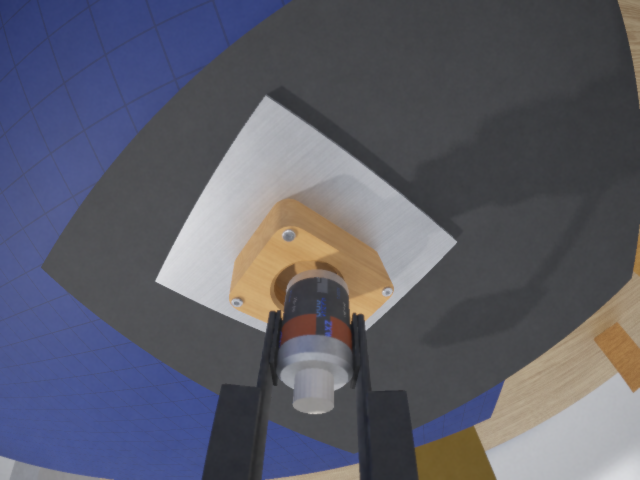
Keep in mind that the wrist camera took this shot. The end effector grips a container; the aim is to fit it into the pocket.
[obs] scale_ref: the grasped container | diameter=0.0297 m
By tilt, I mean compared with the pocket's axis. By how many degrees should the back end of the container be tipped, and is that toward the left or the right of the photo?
9°, toward the right.
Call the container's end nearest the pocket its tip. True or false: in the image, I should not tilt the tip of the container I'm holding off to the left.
False
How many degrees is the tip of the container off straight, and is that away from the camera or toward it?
2°, toward the camera
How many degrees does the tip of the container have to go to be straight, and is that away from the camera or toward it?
2°, away from the camera
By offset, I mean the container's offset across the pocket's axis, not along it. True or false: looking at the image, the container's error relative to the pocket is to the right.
True
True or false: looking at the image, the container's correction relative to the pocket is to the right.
False
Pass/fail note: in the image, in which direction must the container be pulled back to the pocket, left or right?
Left
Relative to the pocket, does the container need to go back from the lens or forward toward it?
Back from the lens, 1.4 mm.
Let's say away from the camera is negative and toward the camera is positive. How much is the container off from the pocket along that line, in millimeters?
+1.4 mm
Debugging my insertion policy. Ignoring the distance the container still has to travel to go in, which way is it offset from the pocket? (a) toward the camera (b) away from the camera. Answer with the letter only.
a
